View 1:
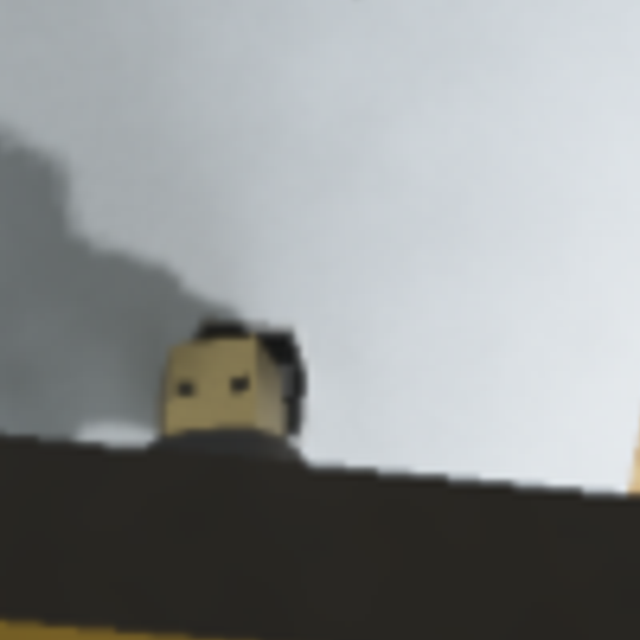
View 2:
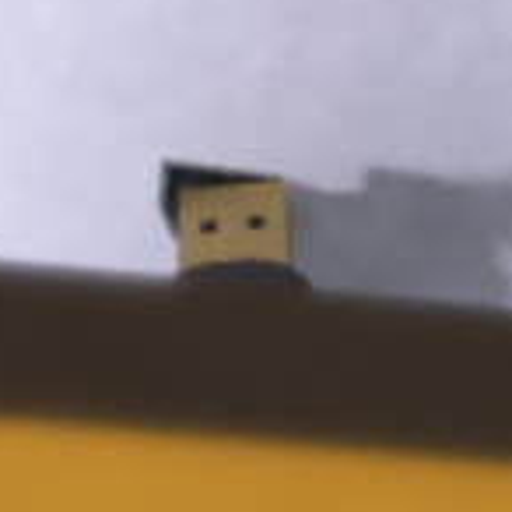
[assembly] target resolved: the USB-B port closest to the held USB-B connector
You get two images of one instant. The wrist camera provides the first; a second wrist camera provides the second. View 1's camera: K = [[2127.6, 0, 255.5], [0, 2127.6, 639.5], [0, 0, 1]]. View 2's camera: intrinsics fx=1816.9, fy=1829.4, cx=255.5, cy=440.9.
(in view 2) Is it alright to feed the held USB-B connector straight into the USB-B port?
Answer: No. Tilt the held USB-B connector's tail end 4° left and 14° to the far side, pivoting on its tip. Twist it 12° clockwise, as seen from its tail end. Move the held USB-B connector 2 mm left. Then slide it straight in.
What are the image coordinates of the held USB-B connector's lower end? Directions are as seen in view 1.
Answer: x=220, y=386
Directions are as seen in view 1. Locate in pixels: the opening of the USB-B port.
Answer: x=245, y=382
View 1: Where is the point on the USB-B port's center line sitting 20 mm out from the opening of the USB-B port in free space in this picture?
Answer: x=278, y=498
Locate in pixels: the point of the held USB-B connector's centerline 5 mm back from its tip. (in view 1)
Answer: x=219, y=428
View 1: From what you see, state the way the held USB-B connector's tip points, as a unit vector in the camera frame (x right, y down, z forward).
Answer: [0.00, -0.64, 0.77]
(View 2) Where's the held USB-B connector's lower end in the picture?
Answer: x=238, y=224
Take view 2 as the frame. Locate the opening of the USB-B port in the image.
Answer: x=217, y=207
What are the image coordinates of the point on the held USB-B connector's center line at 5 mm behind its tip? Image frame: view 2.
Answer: x=237, y=260
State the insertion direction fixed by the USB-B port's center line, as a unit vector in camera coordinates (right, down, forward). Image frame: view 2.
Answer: [0.10, -0.79, 0.60]
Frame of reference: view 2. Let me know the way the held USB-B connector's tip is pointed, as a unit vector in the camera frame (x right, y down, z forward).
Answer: [0.00, -0.64, 0.77]
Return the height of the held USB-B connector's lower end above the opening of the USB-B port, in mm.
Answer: 1
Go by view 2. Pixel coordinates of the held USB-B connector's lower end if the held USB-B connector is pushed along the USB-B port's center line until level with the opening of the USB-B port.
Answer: x=240, y=211
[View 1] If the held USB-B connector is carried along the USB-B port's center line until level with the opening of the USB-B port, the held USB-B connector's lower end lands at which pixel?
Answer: x=218, y=379
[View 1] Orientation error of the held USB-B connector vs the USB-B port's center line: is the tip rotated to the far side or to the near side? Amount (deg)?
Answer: 11° to the near side
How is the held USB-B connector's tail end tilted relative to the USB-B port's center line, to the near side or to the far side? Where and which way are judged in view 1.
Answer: far side
